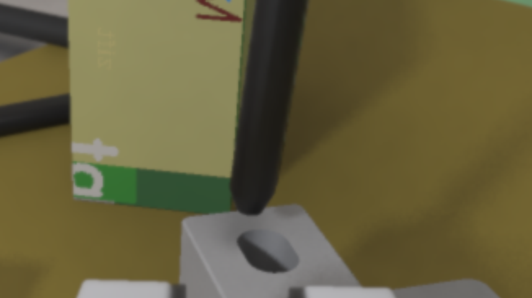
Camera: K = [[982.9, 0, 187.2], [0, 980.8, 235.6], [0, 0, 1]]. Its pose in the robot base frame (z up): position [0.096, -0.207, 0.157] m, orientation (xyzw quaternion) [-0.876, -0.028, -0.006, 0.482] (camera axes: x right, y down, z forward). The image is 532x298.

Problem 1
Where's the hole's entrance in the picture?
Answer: [267, 250]

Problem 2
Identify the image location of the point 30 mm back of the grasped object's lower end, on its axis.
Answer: [279, 22]

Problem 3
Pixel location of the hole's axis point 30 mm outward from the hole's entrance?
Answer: [284, 74]

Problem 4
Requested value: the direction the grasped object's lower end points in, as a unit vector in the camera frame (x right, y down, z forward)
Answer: [-0.10, 0.85, 0.52]

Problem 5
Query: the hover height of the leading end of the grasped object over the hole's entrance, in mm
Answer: 6.4 mm

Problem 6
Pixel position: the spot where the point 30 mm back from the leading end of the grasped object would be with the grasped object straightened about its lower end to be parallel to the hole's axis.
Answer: [265, 22]

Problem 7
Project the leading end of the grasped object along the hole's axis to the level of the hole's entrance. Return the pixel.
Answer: [247, 239]

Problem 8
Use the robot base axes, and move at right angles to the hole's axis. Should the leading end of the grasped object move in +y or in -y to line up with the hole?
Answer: -y

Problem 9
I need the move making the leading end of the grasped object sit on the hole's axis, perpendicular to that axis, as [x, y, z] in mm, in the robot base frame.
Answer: [3.1, -2.9, 0.0]

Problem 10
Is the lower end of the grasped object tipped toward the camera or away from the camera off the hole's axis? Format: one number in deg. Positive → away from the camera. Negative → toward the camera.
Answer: -1

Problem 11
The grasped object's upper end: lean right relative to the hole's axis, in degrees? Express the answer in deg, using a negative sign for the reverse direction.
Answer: 4

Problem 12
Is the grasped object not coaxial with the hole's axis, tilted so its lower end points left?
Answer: Yes

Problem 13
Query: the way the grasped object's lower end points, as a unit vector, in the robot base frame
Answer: [-0.06, -0.01, -1.00]

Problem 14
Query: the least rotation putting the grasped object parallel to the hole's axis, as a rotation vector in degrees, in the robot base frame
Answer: [1, -4, 0]

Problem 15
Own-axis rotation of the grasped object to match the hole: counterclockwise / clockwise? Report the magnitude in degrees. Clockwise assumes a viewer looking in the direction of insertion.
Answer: Counterclockwise, 29°

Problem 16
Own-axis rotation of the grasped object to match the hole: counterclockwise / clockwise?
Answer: Counterclockwise

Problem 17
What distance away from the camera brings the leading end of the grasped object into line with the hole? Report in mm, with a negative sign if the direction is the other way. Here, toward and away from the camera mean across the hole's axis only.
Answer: -2.7

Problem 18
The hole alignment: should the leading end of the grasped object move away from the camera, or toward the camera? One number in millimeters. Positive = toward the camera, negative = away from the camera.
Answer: 2.7

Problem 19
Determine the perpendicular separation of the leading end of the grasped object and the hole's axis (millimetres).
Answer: 4.3 mm
